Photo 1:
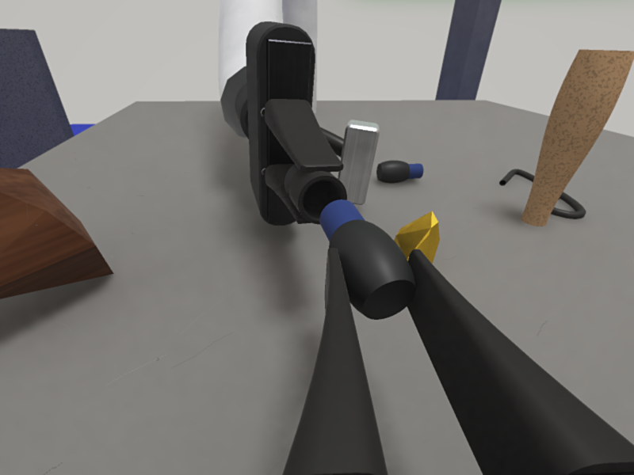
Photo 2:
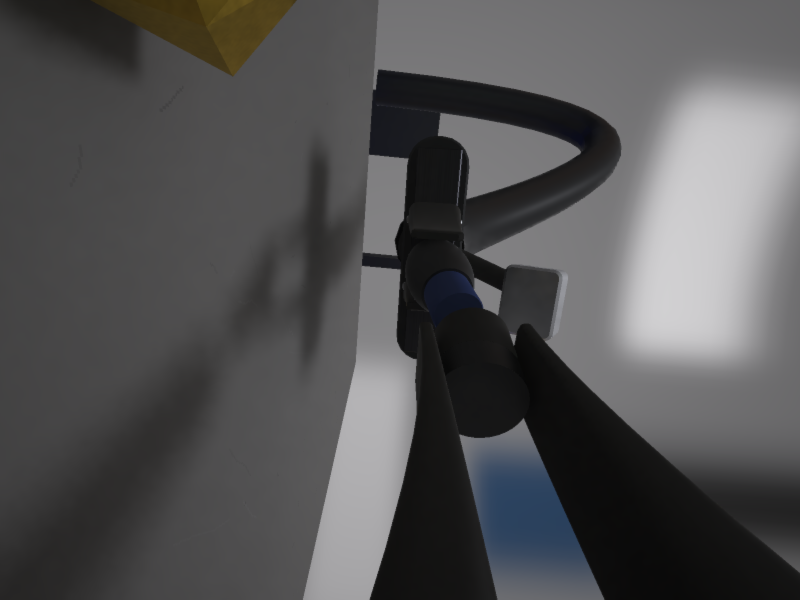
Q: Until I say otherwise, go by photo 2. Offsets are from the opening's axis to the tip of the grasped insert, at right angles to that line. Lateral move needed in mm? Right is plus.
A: 2.4 mm

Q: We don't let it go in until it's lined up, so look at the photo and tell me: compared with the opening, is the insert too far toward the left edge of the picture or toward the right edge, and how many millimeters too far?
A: Toward the left edge, 2.4 mm

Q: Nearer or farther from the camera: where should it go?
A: farther

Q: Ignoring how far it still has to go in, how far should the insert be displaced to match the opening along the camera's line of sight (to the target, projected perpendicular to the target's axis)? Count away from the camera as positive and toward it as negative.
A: +4.1 mm

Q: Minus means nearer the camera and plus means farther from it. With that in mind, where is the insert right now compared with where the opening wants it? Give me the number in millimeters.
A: -4.1 mm

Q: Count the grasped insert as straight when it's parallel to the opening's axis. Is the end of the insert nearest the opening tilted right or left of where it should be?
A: right

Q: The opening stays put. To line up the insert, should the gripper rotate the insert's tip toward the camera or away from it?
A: Rotate the tip 3° toward the camera.

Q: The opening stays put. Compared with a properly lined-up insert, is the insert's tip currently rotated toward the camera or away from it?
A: The tip is rotated 3° away from the camera.
